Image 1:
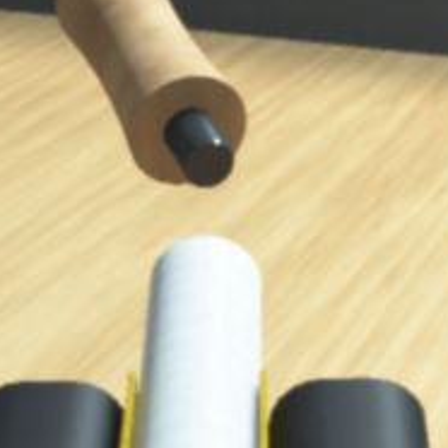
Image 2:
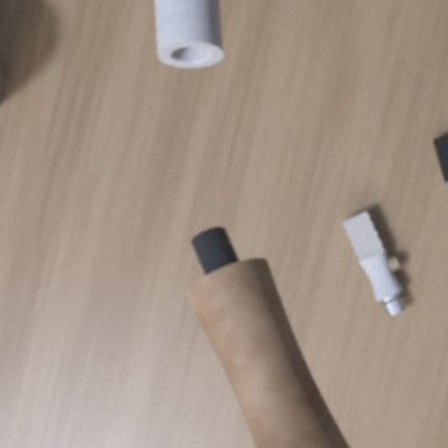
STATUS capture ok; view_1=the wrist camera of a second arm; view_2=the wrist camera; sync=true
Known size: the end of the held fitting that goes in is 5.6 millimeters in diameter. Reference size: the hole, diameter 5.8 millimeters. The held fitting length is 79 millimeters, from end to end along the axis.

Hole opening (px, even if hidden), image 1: (204, 284)
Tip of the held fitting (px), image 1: (209, 165)
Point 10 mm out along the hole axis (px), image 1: (207, 223)
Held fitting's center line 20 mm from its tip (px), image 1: (154, 75)
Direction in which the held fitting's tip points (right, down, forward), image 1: [0.35, 0.35, -0.87]
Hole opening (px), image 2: (190, 55)
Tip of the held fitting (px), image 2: (207, 234)
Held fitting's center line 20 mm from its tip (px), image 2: (260, 355)
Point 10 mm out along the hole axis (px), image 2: (194, 118)
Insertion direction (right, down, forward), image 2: [-0.10, -0.98, 0.20]
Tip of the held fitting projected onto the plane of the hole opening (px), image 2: (197, 65)
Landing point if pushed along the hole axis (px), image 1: (201, 322)

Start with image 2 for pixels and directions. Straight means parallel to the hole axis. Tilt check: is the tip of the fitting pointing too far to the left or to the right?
left

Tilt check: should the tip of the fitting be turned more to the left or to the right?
right

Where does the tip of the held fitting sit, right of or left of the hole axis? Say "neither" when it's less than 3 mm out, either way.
neither

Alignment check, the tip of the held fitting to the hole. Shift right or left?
Left

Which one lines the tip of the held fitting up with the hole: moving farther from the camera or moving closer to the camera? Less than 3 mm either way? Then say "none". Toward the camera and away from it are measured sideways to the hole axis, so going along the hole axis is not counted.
Closer

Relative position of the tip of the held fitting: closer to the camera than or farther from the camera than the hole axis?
Farther

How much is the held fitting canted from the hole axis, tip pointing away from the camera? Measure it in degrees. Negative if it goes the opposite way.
5

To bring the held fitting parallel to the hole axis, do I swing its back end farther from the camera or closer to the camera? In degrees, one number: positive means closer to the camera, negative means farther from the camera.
-5
